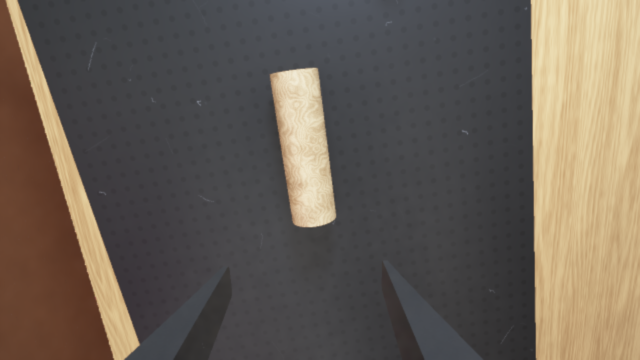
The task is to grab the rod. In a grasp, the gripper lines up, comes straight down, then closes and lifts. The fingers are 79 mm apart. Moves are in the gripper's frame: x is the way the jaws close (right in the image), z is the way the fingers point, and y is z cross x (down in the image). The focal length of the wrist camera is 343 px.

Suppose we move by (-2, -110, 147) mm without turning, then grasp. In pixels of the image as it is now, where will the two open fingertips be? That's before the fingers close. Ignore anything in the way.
(258, 74) and (350, 71)

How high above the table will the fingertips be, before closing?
20 mm

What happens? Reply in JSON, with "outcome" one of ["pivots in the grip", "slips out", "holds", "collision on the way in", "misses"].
{"outcome": "holds"}
